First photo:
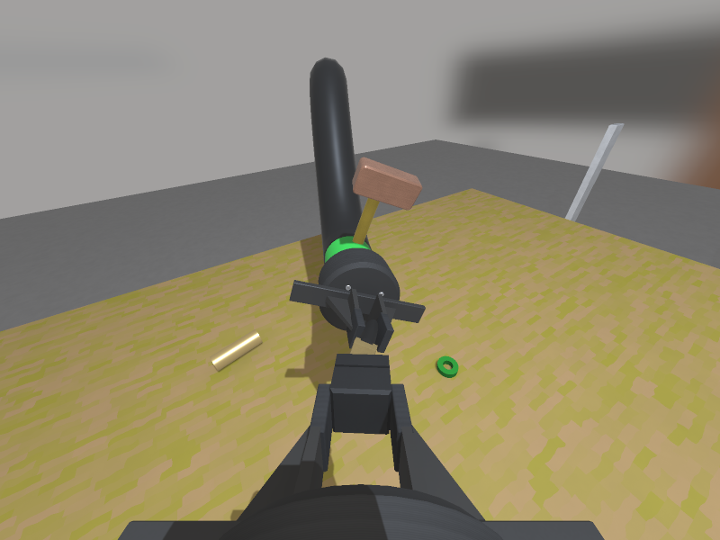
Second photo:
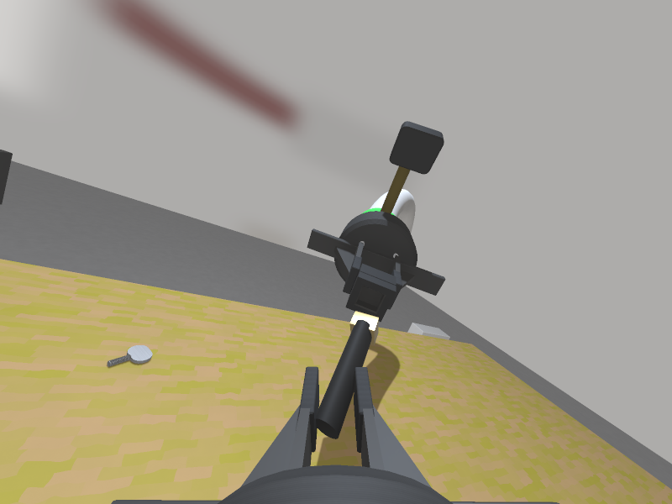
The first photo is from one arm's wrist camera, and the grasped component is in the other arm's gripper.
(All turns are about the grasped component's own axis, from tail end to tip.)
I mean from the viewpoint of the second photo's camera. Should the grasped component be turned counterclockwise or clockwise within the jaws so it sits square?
clockwise

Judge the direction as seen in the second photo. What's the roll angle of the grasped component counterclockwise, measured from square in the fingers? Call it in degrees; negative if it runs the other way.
6

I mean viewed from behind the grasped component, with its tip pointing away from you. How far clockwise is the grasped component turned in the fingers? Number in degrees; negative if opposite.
-6
